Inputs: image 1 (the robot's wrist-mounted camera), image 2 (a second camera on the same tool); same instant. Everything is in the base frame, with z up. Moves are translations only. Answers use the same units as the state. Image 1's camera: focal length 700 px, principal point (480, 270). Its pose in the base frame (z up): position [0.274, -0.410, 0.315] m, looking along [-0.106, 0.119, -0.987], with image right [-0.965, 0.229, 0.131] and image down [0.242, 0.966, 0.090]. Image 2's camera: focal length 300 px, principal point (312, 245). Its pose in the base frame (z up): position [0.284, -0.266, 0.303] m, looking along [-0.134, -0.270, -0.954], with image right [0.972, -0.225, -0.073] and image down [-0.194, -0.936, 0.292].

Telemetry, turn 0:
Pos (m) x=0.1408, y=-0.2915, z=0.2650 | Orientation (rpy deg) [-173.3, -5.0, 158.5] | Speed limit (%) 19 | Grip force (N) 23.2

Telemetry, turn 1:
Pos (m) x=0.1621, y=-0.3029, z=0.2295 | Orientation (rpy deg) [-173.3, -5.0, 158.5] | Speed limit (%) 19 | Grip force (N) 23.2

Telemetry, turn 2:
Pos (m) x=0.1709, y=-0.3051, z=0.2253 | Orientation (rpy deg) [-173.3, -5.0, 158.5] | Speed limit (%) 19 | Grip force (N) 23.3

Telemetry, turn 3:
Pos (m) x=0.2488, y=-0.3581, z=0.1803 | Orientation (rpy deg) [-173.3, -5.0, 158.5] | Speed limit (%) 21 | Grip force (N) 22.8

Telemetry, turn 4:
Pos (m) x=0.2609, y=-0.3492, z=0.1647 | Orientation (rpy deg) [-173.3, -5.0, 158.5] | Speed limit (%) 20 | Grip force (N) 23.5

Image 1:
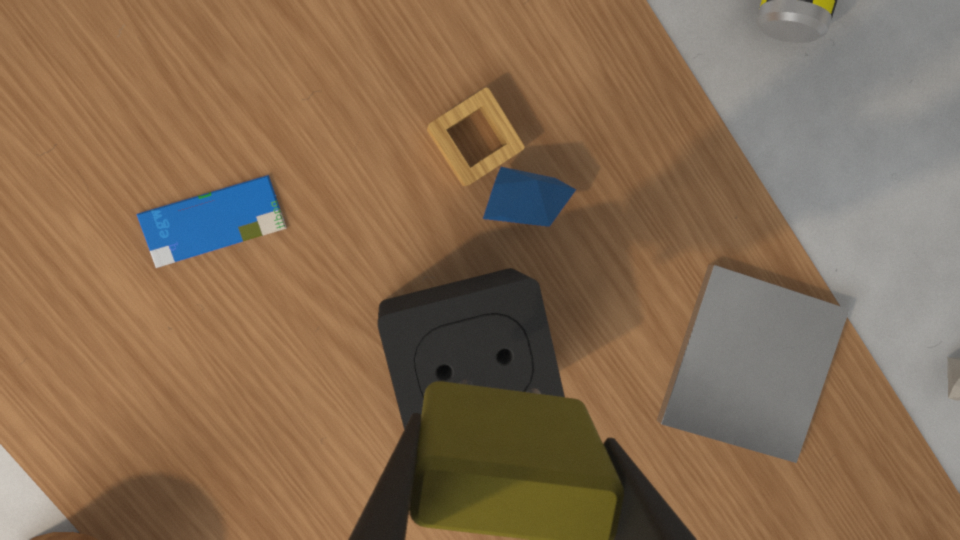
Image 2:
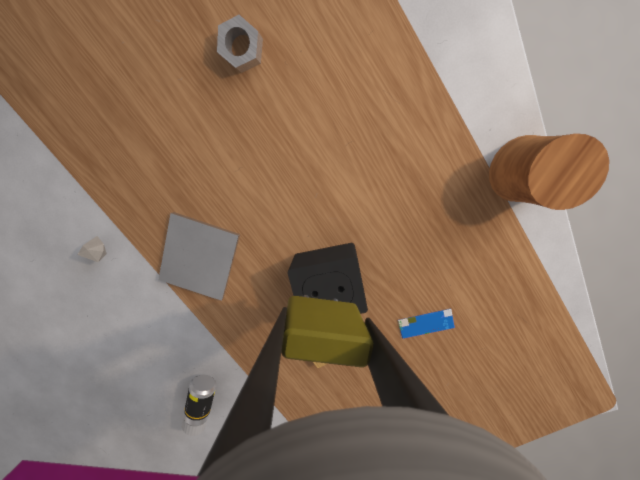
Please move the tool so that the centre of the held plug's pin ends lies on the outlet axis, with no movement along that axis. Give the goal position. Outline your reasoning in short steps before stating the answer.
Now at x=0.2609, y=-0.3492, z=0.1647
Move by x=0.0037, y=-0.0043, z=0.0000
x: 0.2609 + 0.0037 = 0.2646
y: -0.3492 - 0.0043 = -0.3535
z: 0.1647 + 0.0000 = 0.1647
Final answer: x=0.2646, y=-0.3535, z=0.1647

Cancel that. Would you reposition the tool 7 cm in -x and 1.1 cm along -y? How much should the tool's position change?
x=-0.0700, y=-0.0110, z=0.0000
